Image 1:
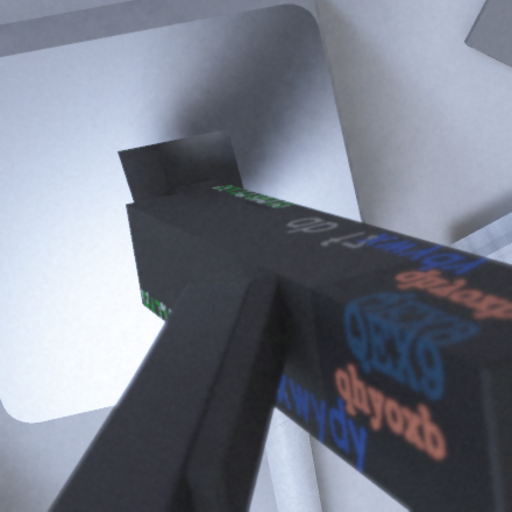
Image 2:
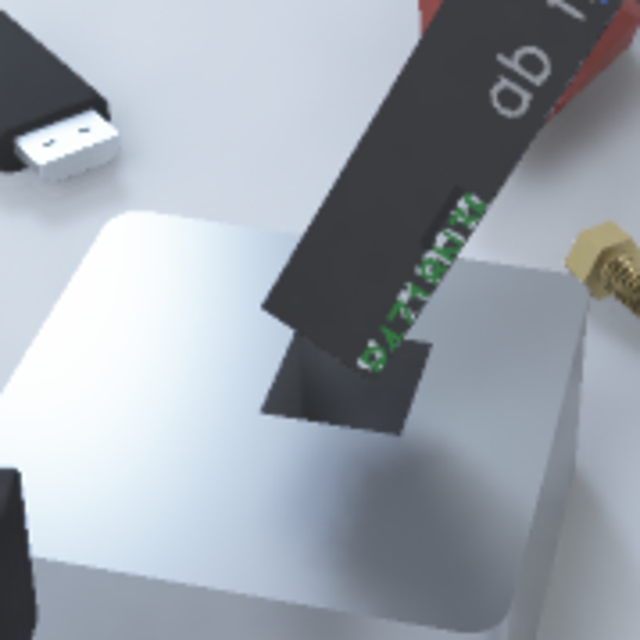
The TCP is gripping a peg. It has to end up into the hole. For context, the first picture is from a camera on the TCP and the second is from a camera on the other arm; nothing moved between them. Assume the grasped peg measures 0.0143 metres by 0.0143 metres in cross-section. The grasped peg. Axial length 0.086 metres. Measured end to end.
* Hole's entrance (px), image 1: [187, 189]
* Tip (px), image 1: [184, 242]
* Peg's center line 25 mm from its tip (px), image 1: [247, 273]
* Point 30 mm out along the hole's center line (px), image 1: [160, 282]
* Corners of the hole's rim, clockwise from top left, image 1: [117, 151], [227, 129], [253, 226], [148, 248]
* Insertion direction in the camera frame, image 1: [-0.17, -0.35, 0.92]
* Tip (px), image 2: [337, 318]
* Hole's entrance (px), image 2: [347, 377]
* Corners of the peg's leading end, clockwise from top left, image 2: [305, 256], [411, 326], [370, 384], [258, 309]
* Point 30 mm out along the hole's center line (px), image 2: [343, 161]
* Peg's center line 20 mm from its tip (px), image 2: [423, 180]
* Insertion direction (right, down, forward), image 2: [-0.01, 0.80, 0.60]
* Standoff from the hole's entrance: 11.5 mm
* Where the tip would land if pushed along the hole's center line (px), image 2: [339, 397]
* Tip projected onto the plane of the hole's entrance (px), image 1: [192, 210]

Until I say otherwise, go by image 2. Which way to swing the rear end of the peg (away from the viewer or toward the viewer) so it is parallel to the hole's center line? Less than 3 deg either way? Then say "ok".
ok

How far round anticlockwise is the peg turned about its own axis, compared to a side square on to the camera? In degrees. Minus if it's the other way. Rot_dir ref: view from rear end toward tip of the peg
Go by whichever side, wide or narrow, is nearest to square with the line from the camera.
-3

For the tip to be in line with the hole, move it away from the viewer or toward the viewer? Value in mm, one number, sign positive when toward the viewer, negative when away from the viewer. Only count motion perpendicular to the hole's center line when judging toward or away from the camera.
-3.3

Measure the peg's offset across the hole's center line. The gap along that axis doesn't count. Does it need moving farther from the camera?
Yes.

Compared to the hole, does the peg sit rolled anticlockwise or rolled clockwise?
Clockwise

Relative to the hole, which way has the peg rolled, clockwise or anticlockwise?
Clockwise

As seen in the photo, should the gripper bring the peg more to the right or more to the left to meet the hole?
It should bring it more to the right.

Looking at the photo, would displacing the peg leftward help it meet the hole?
No

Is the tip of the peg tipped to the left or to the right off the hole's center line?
Left

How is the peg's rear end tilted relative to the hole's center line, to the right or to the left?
Right

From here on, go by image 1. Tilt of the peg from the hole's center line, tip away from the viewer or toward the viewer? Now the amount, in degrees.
Away, 21 deg
